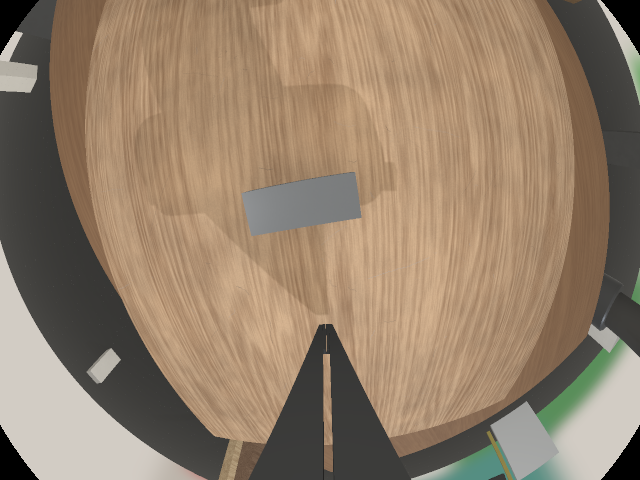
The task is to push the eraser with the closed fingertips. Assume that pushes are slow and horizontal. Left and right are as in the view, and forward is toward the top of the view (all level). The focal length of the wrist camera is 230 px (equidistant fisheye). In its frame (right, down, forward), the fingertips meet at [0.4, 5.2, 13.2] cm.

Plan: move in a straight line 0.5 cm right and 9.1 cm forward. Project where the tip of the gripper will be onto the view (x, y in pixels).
[337, 165]

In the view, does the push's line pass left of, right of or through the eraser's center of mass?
Right of it

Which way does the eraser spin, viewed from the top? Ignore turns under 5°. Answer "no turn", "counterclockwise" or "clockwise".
counterclockwise

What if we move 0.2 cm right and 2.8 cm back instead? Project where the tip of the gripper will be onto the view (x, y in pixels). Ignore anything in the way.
[328, 358]

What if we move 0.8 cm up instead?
[326, 334]
